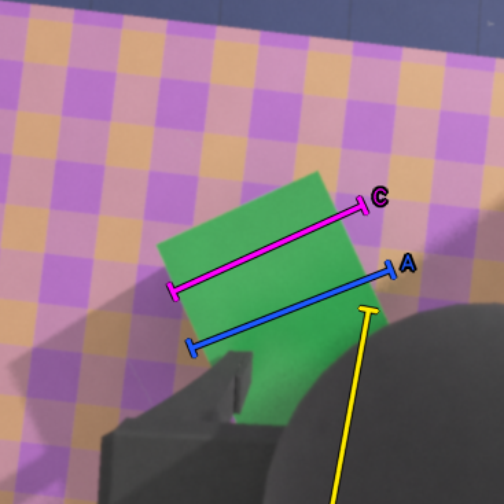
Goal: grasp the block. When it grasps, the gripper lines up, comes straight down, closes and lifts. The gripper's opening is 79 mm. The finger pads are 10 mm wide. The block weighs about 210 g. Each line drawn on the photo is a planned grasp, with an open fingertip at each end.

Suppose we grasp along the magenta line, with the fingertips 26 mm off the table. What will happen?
It's held firmly, and lifts cleanly.
